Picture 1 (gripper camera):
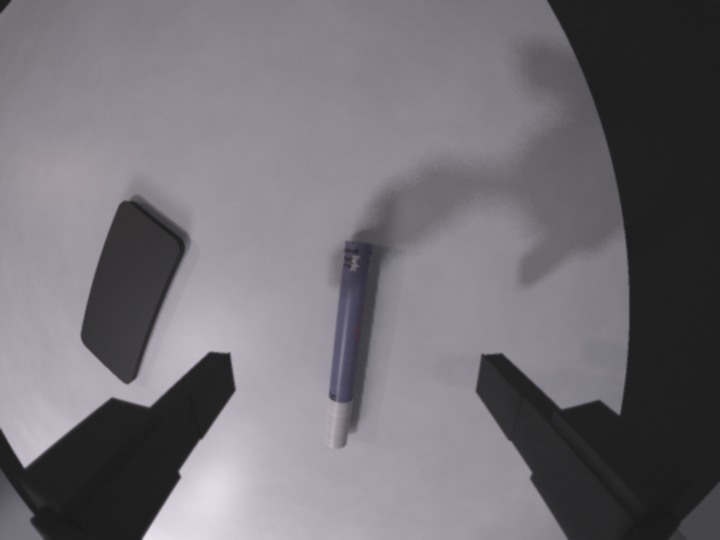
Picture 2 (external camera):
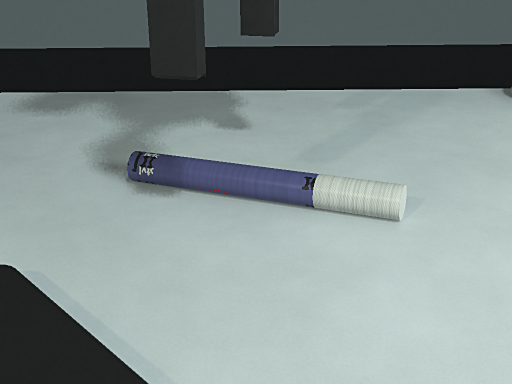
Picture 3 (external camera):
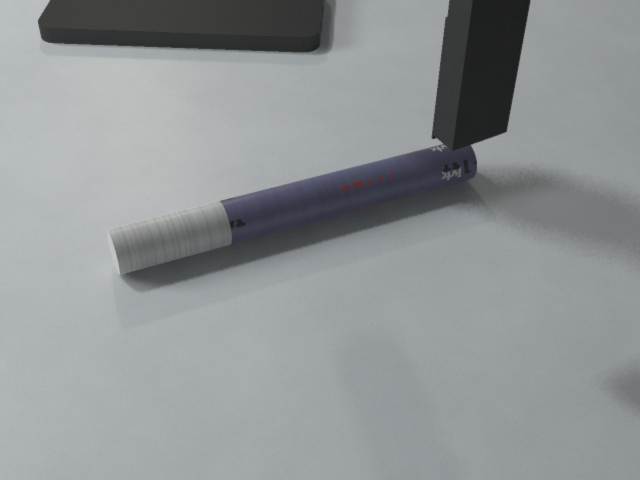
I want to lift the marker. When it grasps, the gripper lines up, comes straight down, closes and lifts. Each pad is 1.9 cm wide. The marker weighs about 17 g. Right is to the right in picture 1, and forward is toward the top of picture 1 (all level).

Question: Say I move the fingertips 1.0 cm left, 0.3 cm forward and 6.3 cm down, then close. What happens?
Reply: It's held firmly, and lifts cleanly.

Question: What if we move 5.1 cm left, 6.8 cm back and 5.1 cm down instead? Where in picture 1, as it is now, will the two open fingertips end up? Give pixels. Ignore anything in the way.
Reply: [208, 417] and [360, 430]

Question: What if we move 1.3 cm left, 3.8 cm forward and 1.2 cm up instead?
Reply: [180, 293] and [467, 297]

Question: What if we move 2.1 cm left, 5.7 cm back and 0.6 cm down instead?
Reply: [219, 453] and [418, 463]
